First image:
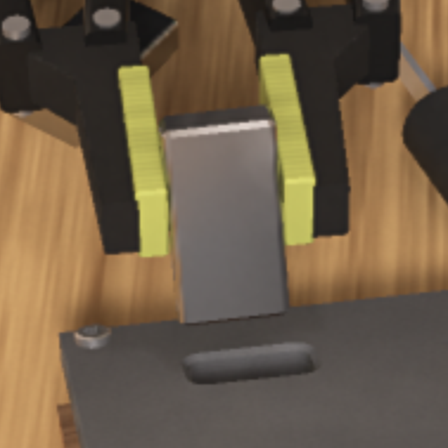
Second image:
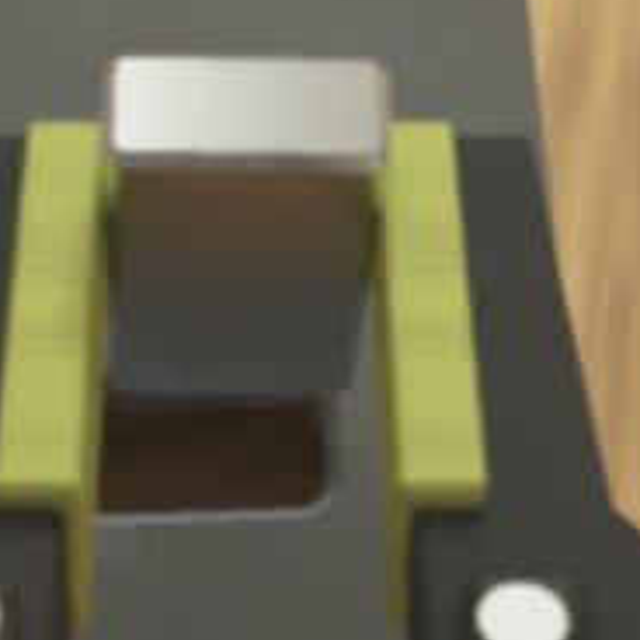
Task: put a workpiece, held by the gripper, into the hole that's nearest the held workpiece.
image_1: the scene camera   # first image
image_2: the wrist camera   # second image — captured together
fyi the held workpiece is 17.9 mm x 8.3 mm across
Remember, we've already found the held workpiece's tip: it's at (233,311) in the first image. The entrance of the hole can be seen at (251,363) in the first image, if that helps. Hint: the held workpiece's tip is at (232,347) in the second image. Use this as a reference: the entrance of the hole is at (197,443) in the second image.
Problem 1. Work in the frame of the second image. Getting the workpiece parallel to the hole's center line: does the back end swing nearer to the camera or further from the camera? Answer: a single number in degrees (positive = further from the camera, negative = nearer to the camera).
-2
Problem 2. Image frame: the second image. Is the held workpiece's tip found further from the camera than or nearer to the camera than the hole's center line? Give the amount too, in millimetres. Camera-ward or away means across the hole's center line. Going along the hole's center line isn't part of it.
3.1 mm further
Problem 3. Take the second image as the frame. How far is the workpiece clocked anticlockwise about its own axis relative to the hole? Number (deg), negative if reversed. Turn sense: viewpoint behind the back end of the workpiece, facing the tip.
-2
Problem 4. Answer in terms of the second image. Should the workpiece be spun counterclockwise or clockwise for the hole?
Counterclockwise
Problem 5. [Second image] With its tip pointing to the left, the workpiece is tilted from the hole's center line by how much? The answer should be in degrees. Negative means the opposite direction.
1
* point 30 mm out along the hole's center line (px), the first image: (241,192)
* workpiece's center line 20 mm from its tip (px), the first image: (223,197)
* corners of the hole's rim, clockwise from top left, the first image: (185,356), (306,343), (318,369), (193,383)
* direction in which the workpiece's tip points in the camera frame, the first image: [0.09, 0.87, 0.49]
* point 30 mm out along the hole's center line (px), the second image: (192,268)
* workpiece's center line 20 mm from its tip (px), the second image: (240,213)
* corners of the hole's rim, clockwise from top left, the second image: (65,384), (323,375), (331,503), (66,513)
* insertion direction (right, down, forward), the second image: [-0.01, 0.46, 0.89]
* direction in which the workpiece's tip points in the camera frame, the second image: [-0.03, 0.48, 0.87]
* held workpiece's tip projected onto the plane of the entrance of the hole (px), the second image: (231,406)
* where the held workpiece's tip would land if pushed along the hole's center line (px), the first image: (236,372)
